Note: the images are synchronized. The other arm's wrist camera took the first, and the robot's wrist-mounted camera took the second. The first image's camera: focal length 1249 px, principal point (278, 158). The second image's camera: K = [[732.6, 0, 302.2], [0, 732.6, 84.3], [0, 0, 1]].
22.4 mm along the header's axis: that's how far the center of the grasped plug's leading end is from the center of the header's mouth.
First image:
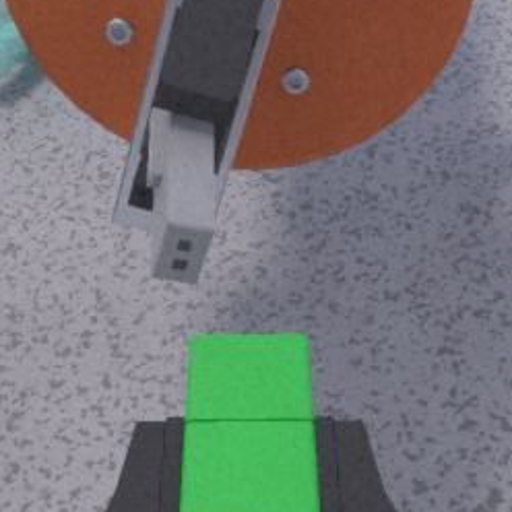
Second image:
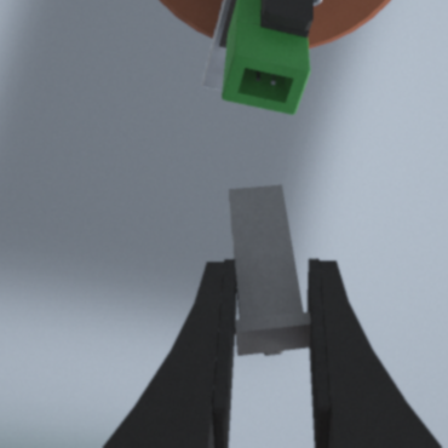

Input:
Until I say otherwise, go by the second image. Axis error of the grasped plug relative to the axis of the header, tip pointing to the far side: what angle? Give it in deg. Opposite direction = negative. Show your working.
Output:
If it were straight, the grasped plug would be seen about 44° from end-on
It's seen about 47° from end-on
Its back end leans 47 - 44 = 3° to the far side, so its tip points to the near side
Answer: -3
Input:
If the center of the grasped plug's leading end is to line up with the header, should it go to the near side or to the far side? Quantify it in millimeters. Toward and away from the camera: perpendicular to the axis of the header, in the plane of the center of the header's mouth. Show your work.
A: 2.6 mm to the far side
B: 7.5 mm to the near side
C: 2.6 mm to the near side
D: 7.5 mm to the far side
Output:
The second image: tip at (255, 196), header at (265, 85)
The first image: tip at (182, 255), header at (249, 390)
Let g be the gap along the axis, d the offset away from the second image's camera, and s the offset to the right in the second image
s ≈ -1.4 mm
In the second image it looks 19.0 mm out along the axis: 0.57 g + 0.82 d + 0.01 s = 19.0
In the first image it looks -7.6 mm across the axis (right is positive): -0.97 d + 0.23 s = -7.6
Solving: g = 22.6 mm, d = 7.5 mm
Answer: B
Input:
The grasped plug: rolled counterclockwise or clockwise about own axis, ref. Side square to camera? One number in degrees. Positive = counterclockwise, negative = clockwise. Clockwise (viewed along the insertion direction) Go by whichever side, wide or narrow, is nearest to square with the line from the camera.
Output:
-5
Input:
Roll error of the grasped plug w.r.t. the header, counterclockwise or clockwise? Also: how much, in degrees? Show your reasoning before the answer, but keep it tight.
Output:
Across its tip, its midline runs from (228, 199) to (281, 194)
Matched to the header, that would run from (229, 194) to (280, 199)
So it's rolled about 15° counterclockwise
Answer: Counterclockwise, 15 deg
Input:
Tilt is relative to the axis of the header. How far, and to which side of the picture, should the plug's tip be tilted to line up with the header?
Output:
7° to the right
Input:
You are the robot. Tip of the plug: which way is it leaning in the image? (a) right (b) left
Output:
b
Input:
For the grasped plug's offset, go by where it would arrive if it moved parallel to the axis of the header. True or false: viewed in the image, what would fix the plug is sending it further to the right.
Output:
True
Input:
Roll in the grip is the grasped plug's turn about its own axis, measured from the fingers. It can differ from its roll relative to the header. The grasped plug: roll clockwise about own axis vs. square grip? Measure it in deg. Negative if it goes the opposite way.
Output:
0
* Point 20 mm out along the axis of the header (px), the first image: (249, 270)
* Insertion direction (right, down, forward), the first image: [0.02, 0.52, -0.85]
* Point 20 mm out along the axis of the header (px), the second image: (264, 154)
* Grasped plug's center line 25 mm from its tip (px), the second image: (271, 324)
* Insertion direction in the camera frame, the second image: [-0.03, -0.57, 0.82]
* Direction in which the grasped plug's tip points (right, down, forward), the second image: [-0.14, -0.62, 0.77]
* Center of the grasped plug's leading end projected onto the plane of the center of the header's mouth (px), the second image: (257, 116)
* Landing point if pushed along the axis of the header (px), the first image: (172, 388)
